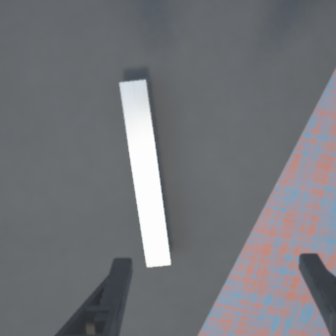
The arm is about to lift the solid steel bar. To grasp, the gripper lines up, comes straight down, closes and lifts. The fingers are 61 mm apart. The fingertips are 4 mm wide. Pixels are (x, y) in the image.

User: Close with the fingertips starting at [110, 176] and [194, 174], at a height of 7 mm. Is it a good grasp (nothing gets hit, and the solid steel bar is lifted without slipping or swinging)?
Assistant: Yes.
